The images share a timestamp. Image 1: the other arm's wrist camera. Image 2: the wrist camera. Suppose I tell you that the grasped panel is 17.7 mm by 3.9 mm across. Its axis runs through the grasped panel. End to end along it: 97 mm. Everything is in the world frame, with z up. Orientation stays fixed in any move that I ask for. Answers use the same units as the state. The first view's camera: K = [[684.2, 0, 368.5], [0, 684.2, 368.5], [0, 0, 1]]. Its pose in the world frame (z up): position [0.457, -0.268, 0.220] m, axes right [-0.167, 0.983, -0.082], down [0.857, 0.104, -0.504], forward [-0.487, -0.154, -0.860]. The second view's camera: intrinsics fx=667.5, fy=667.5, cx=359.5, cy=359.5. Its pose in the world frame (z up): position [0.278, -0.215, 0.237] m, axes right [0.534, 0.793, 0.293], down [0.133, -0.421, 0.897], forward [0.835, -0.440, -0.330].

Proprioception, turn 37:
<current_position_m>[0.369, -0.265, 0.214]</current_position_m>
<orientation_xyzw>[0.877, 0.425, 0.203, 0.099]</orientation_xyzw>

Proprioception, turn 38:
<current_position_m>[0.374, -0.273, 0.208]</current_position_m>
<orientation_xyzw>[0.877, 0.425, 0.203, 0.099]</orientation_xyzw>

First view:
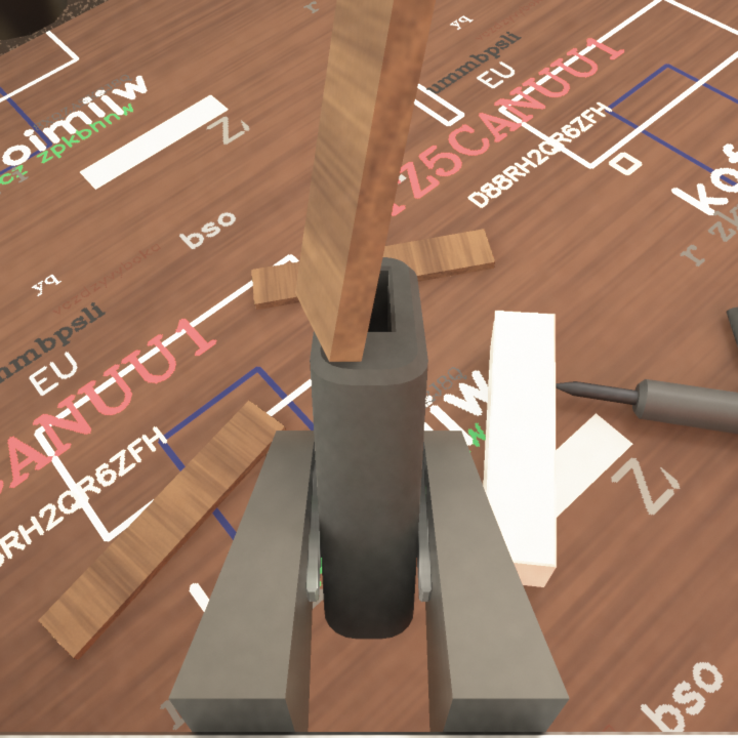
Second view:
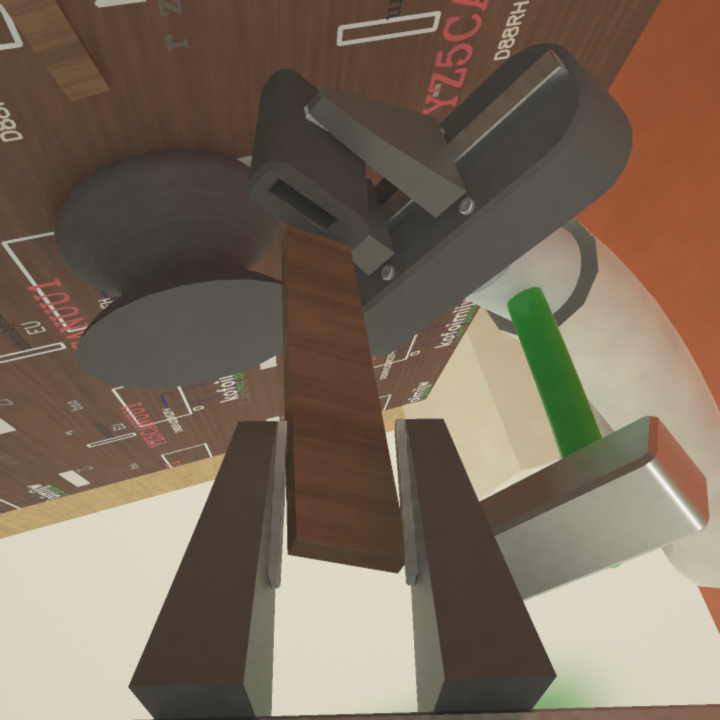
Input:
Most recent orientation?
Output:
[0.877, 0.425, 0.203, 0.099]
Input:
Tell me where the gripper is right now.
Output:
[0.374, -0.273, 0.208]
